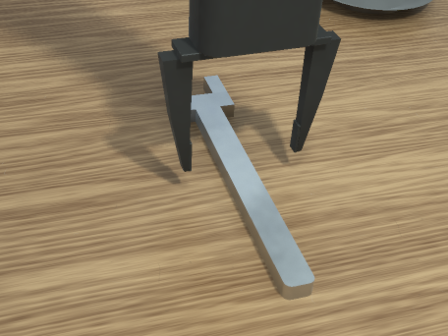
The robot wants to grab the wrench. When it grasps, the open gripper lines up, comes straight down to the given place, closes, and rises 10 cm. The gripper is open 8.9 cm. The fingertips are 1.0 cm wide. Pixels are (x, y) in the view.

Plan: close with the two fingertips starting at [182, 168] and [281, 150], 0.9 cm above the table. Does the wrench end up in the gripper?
Yes.
